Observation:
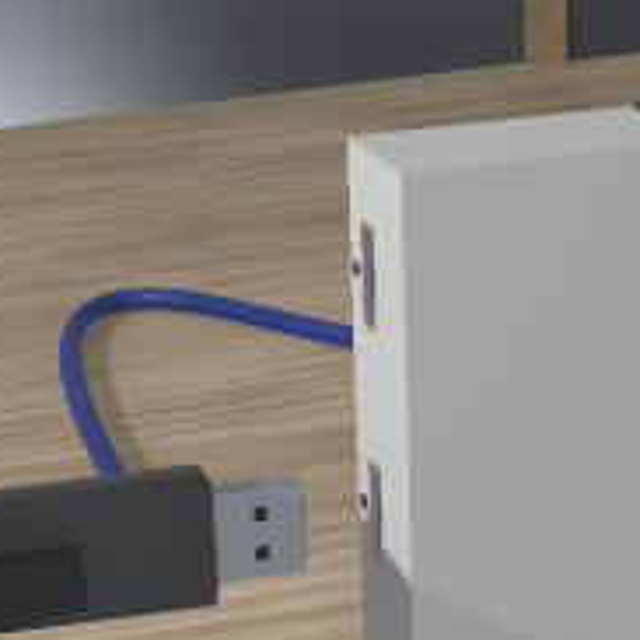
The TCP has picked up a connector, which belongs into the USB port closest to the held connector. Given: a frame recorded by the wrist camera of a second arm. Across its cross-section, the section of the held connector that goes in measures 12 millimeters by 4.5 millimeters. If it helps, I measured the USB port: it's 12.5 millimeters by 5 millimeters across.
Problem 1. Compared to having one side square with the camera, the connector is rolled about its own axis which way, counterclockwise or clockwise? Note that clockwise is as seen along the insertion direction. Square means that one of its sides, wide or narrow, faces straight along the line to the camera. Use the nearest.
clockwise
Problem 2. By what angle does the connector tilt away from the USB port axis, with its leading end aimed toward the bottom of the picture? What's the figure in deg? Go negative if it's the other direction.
0
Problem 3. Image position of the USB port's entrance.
(376, 513)
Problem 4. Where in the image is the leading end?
(301, 522)
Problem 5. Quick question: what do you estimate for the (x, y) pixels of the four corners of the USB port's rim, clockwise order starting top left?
(369, 461), (379, 472), (382, 565), (372, 553)
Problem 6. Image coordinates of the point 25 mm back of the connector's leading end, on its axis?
(109, 547)
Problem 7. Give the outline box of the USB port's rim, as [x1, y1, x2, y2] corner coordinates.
[369, 461, 382, 565]
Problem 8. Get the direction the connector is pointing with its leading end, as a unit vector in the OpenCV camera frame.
[0.98, -0.13, 0.12]
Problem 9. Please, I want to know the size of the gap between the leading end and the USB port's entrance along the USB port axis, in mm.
10 mm
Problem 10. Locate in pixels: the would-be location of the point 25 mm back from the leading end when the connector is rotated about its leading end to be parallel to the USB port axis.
(109, 546)
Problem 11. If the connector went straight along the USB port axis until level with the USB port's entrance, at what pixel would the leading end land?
(375, 513)
